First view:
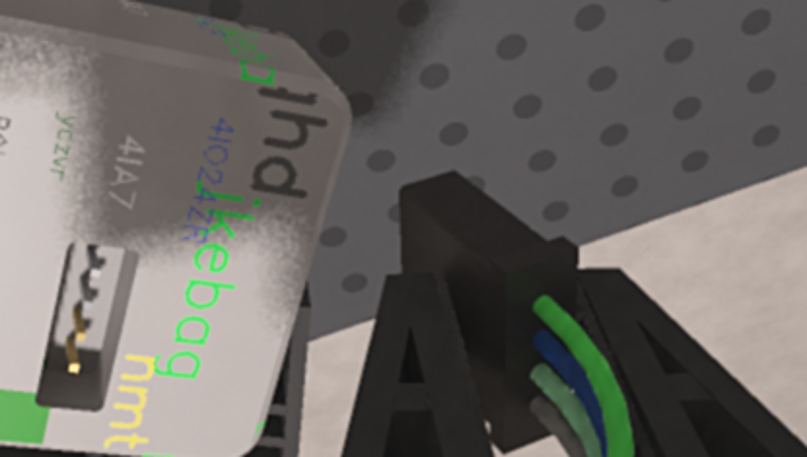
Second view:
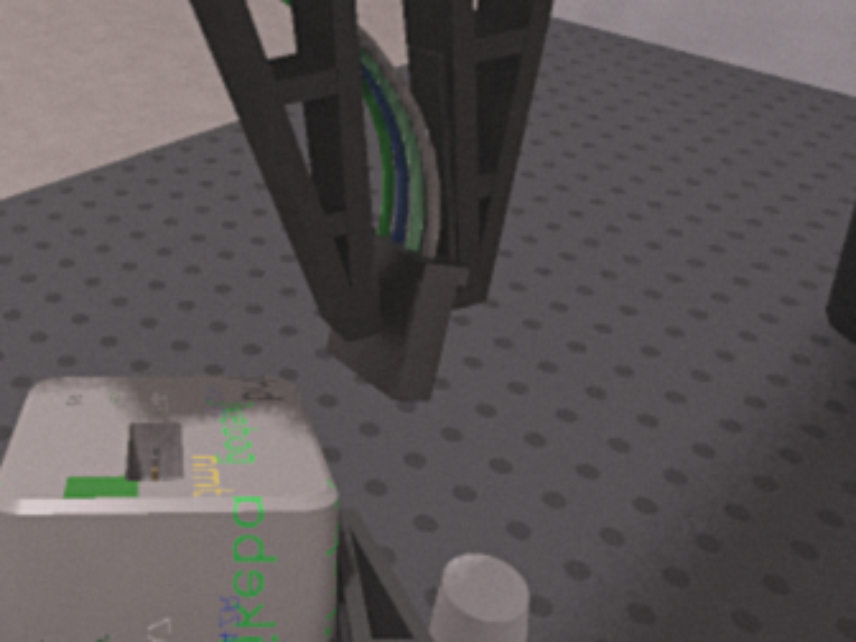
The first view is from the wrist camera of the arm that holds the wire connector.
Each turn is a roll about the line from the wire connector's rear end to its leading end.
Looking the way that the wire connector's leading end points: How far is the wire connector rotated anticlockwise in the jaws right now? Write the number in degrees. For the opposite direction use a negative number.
5
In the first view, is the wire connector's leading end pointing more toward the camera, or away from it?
away
